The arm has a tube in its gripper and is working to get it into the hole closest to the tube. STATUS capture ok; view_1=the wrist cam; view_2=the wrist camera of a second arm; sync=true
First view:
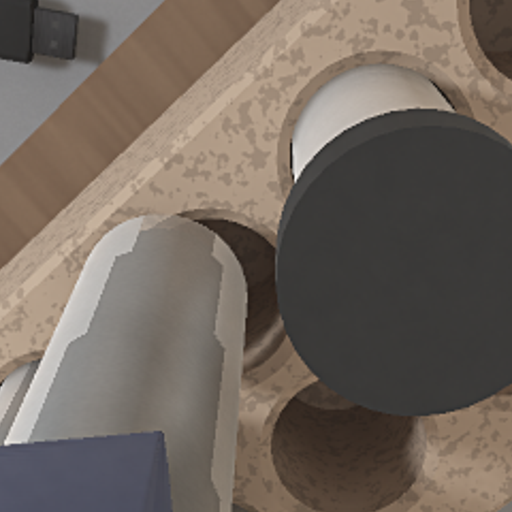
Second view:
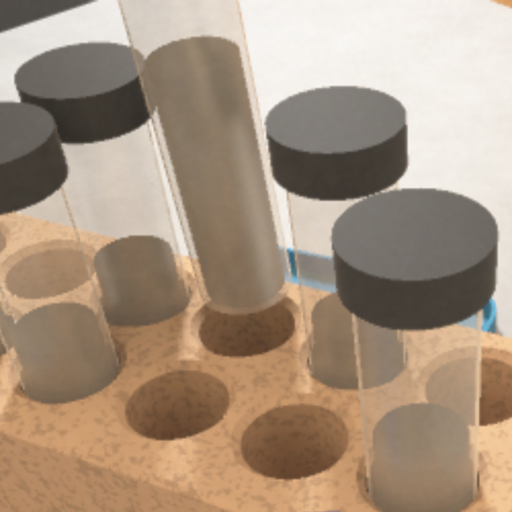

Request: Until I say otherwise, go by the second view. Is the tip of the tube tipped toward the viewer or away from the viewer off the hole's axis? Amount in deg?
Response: 0°
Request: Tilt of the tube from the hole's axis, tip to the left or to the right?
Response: right
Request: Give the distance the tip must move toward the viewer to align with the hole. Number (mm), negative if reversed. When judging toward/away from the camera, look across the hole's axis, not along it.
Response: +7.4
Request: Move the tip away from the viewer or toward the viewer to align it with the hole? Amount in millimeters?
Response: toward, 7.4 mm
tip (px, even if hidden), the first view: [164, 294]
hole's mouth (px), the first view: [211, 305]
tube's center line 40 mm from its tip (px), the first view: [137, 401]
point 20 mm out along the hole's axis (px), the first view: [205, 346]
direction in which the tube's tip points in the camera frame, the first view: [0.01, -0.50, 0.87]
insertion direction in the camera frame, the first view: [0.01, -0.47, 0.89]
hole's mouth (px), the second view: [246, 321]
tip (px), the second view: [246, 288]
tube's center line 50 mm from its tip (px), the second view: [205, 114]
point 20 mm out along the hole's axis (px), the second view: [234, 259]
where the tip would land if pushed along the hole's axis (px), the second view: [249, 304]
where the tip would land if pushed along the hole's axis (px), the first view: [167, 284]
